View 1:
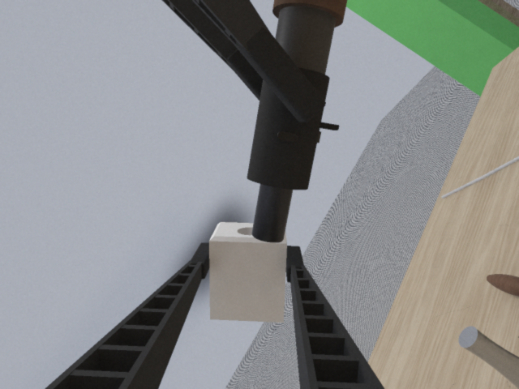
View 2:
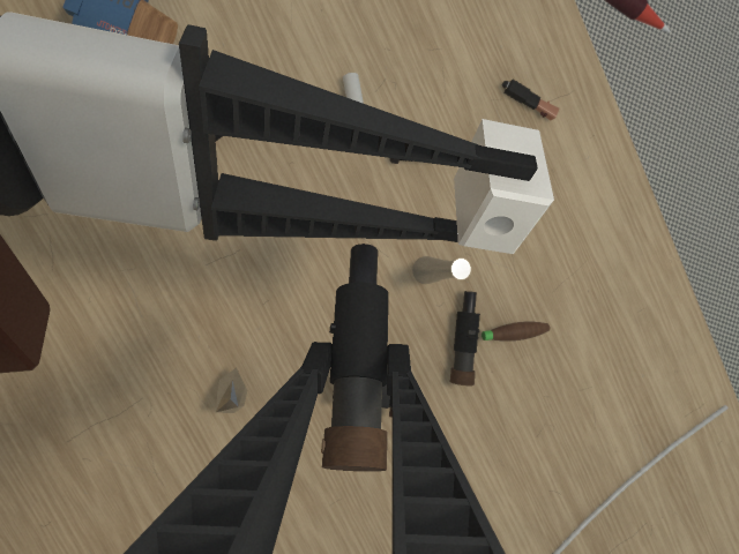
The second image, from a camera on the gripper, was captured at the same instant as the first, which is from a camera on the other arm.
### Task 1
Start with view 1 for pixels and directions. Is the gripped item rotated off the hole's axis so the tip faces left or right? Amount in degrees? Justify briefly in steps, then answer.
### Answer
Tip at x=267, y=237
50 mm back along its center line: x=297, y=72
If it were straight, that would be at x=272, y=68
The difference has a component of 25.5 px right
At about 3.52 px/mm, that's 25.5 / 3.52 = 7.2 mm
Its tail end leans asin(7.2 / 50) = 8° that way, so its tip points left
Final answer: 8° left
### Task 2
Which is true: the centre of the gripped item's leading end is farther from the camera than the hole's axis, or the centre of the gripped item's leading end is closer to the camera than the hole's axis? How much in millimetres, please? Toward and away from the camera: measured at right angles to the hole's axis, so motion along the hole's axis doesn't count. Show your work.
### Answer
View 1: tip at x=267, y=237, hole at x=249, y=231
View 2: tip at x=364, y=250, hole at x=498, y=226
Let g be the gap along the axis, d the offset away from view 1's camera, and s the offset to the right in view 1
s ≈ 6.8 mm
In view 1 it looks -1.9 mm out along the axis: 0.95 g + 0.32 d - 0.01 s = -1.9
In view 2 it looks -48.9 mm across the axis (right is positive): 0.9 d - 0.43 s = -48.9
Solving: g = 15.3 mm, d = -51.1 mm
Final answer: 51.1 mm closer
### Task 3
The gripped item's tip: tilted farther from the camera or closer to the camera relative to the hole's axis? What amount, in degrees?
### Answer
2° closer
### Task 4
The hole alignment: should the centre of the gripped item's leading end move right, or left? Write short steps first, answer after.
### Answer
Tip at x=267, y=237, hole at x=249, y=231
Gap along the axis ≈ 15.1 mm
Pushed straight in, it lands at x=266, y=282
Its miss has a component of 17.3 px right
Scale that way ≈ 2.54 px/mm
Offset = 17.3 / 2.54 = 6.8 mm
Final answer: left
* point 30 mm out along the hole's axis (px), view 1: x=250, y=167
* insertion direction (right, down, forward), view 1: [-0.02, 0.98, 0.22]
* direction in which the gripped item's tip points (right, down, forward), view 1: [-0.17, 0.97, 0.18]
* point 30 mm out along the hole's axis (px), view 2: x=506, y=291
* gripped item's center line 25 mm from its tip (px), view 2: x=361, y=313
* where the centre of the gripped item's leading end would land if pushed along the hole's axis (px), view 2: x=366, y=219
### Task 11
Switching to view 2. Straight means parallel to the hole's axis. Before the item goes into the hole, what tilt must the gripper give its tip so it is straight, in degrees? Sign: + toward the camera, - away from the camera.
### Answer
-9°
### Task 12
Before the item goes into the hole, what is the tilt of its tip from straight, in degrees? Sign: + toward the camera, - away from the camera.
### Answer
+9°
